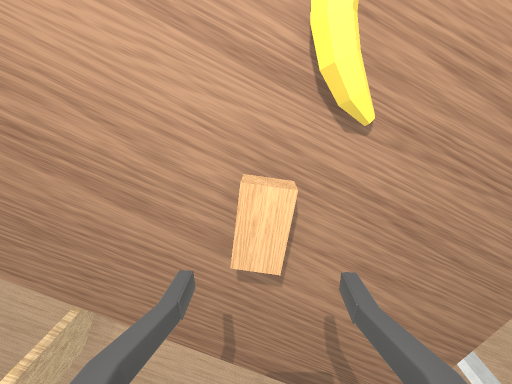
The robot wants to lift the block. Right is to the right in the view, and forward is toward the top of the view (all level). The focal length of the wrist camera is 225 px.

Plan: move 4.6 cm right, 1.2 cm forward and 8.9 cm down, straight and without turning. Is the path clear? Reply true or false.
false

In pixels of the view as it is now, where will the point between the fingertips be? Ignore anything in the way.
[312, 209]
